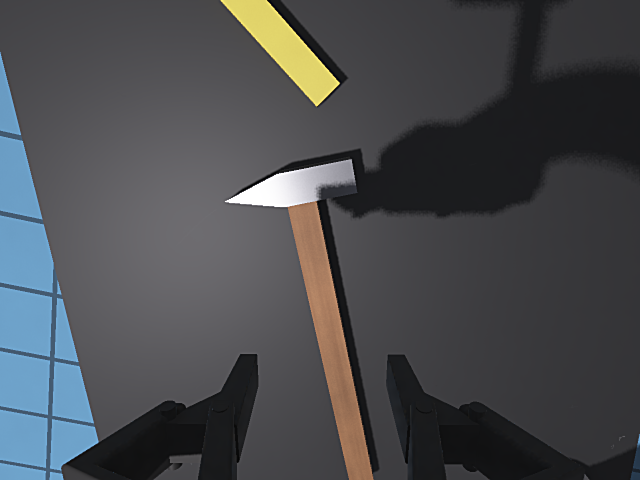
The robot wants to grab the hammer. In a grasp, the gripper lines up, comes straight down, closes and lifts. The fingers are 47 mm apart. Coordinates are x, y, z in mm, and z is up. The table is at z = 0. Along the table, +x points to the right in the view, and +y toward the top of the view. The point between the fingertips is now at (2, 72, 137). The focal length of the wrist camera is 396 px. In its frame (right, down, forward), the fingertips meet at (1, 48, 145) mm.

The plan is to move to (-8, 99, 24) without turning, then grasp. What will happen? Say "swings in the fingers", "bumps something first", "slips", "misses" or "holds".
misses

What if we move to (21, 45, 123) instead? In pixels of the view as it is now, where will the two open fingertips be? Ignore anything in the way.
(312, 405) and (424, 405)

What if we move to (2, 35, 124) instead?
(266, 427) and (377, 427)

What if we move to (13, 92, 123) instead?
(289, 302) and (411, 303)

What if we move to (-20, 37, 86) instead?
(234, 368) and (325, 368)
